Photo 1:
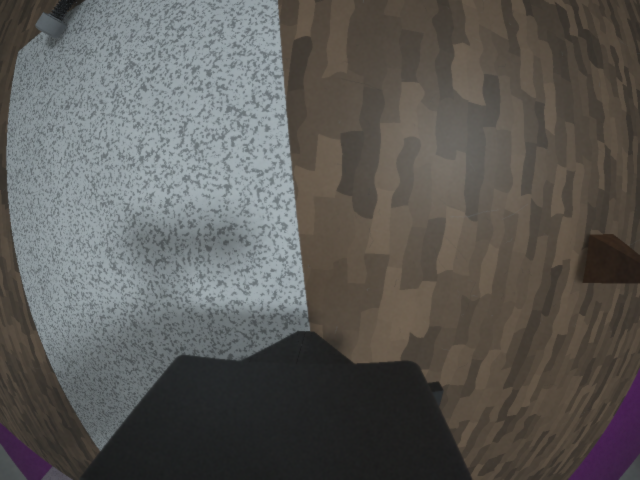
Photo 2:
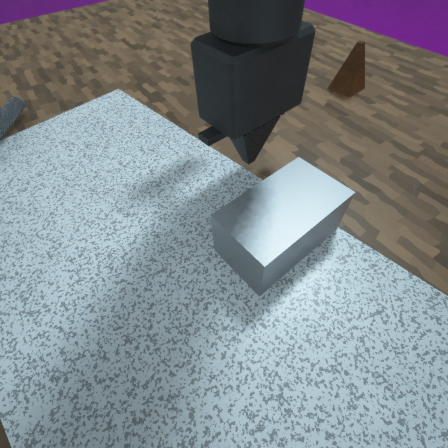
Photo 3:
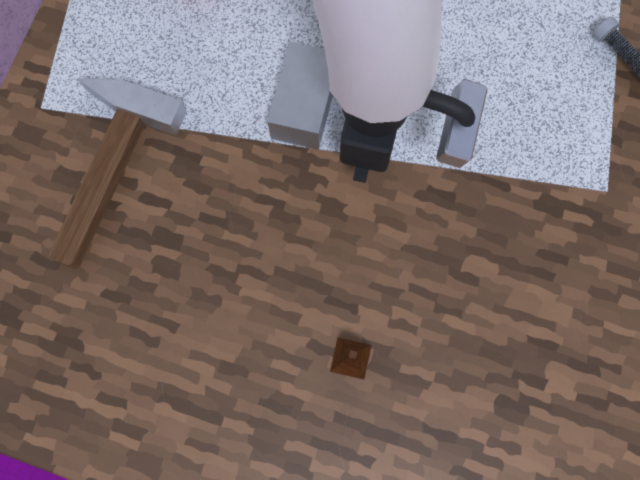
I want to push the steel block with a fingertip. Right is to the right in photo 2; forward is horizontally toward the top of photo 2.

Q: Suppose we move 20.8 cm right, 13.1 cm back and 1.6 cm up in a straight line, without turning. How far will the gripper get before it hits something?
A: About 3.9 cm
